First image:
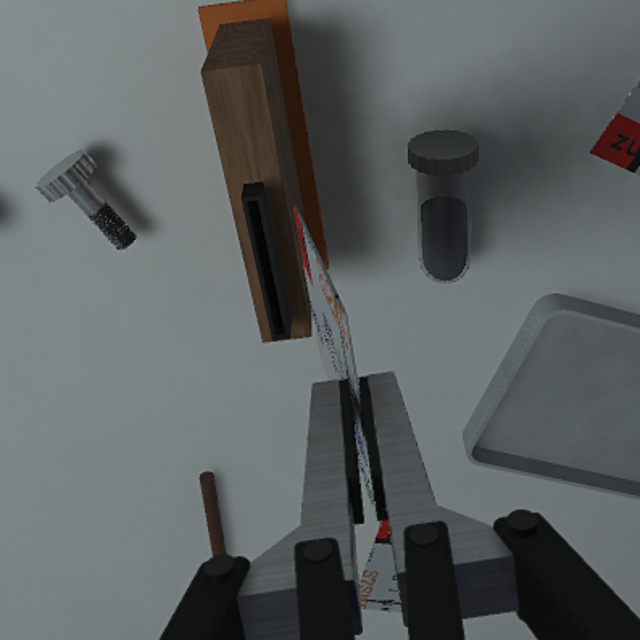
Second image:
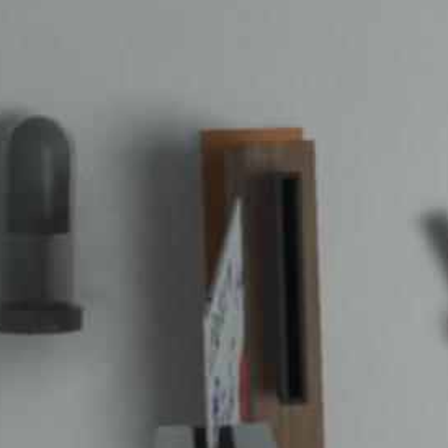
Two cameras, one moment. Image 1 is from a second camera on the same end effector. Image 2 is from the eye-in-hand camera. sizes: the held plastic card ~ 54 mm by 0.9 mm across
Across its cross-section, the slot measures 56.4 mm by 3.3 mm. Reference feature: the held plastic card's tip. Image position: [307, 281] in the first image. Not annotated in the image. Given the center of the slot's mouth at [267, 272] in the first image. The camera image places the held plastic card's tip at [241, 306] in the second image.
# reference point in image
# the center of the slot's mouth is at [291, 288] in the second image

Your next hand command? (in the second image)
Tilt the held plastic card's back end 10° right and 12° up in the image, pivoting on its tip. Move the held plastic card 15 mm right and 3 mm up in the image. Then guide it straight in.
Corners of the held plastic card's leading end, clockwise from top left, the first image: [293, 208], [296, 207], [321, 350], [319, 351]
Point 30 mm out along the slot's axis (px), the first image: [262, 327]
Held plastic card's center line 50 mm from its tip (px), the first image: [334, 350]
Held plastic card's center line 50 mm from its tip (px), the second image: [226, 388]
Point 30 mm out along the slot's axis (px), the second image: [313, 300]
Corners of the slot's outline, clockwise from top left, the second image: [281, 178], [294, 178], [301, 397], [288, 398]
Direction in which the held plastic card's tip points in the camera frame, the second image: [0.10, -0.20, 0.98]
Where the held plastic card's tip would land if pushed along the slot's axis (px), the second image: [235, 300]
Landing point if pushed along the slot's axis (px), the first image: [308, 260]
